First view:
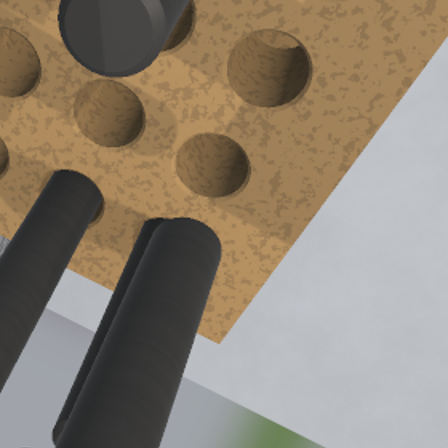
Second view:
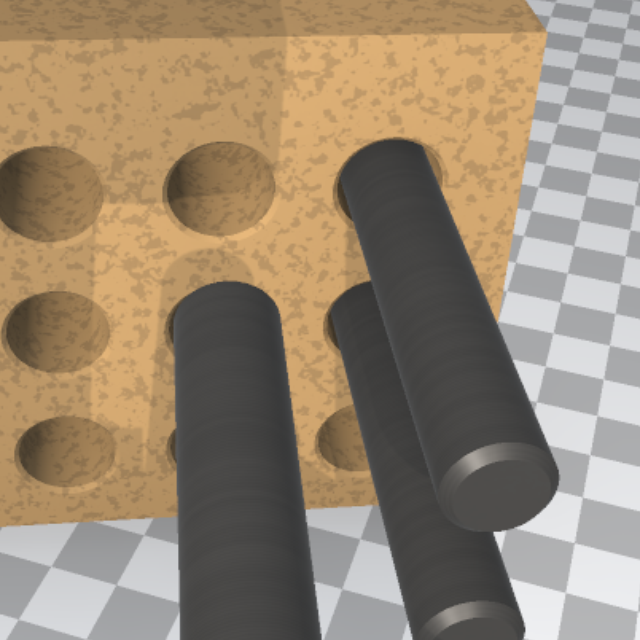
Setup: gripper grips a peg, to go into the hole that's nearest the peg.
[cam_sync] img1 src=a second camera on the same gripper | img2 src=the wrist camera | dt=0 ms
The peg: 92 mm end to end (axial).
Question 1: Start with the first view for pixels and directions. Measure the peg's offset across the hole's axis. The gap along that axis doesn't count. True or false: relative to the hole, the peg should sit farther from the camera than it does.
True
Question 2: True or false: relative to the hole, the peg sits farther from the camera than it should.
False
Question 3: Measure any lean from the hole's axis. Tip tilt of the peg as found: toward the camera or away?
As found, the tip is tilted 2.4° away from the camera.
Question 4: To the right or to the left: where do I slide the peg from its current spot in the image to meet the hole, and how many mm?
To the left, 0.8 mm
